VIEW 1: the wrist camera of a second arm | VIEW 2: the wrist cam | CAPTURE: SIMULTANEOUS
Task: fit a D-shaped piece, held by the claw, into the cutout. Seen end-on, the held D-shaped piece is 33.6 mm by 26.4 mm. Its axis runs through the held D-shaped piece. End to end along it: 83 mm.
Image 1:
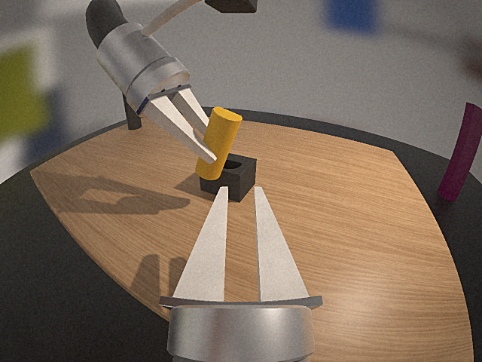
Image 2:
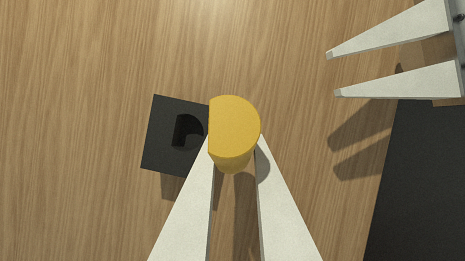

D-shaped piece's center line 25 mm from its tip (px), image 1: [212, 156]

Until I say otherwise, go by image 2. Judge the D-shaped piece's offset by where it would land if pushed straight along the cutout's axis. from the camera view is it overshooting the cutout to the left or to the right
to the right
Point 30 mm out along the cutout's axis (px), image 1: [229, 144]

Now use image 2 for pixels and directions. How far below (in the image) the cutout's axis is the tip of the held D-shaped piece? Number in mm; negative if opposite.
17.8

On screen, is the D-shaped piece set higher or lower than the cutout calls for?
lower
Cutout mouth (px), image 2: [184, 132]
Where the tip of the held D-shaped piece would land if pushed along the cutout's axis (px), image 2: [231, 153]
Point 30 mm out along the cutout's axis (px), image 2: [173, 136]
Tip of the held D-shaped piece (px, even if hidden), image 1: [207, 171]
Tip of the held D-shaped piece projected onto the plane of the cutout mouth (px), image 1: [207, 175]

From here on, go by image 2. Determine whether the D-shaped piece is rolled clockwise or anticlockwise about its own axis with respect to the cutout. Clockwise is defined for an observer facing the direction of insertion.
Anticlockwise

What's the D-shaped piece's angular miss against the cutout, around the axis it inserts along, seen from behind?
12 degrees counterclockwise
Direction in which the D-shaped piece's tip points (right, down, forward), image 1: [-0.35, 0.73, 0.59]

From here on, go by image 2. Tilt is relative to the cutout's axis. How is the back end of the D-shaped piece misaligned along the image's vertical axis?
Tilted up

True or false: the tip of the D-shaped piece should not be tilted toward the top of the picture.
False
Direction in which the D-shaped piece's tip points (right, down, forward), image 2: [0.00, 0.29, 0.96]
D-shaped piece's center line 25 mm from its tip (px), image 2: [230, 148]

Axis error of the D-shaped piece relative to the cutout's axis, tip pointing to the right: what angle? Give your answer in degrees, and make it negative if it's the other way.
-2

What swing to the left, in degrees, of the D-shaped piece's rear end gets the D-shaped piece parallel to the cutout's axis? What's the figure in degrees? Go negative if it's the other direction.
2
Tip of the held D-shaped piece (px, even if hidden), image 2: [230, 154]
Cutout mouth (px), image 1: [230, 163]

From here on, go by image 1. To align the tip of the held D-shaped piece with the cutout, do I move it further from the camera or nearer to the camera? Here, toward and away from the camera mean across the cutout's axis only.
Further

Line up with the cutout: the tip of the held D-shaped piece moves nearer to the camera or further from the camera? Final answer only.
Further
